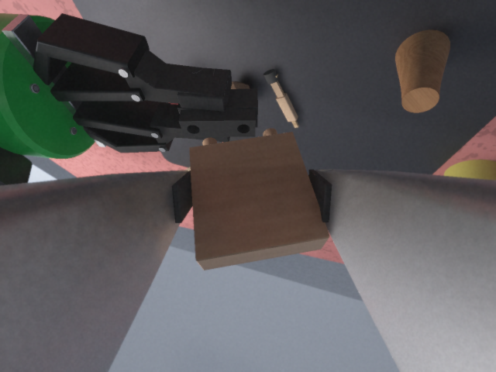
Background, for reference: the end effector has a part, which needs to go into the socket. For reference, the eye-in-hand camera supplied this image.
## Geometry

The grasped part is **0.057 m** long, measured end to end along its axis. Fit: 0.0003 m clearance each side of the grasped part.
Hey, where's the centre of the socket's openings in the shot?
(218, 129)

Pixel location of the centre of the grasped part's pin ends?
(239, 136)

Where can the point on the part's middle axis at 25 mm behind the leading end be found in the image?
(248, 180)

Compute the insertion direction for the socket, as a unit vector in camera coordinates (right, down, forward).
[0.00, -0.87, 0.49]

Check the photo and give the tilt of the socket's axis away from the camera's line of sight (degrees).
48

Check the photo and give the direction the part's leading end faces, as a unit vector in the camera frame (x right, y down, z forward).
[-0.17, -0.84, 0.52]

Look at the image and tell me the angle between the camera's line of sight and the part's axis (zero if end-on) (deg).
47

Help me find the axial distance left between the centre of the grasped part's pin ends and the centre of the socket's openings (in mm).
19.8

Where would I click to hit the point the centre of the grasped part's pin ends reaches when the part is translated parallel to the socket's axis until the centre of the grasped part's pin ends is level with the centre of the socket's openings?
(240, 107)

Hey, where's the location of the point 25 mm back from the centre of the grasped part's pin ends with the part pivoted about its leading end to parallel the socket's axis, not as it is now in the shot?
(238, 182)

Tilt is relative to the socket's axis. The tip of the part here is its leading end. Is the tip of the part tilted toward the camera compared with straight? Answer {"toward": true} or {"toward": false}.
{"toward": false}

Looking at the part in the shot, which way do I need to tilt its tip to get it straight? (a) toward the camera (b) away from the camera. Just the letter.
a

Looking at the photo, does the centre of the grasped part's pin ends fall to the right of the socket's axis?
yes

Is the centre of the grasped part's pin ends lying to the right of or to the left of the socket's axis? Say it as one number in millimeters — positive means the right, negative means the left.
+11.3

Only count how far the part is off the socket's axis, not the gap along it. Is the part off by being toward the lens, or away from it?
Toward the lens, 17.6 mm.
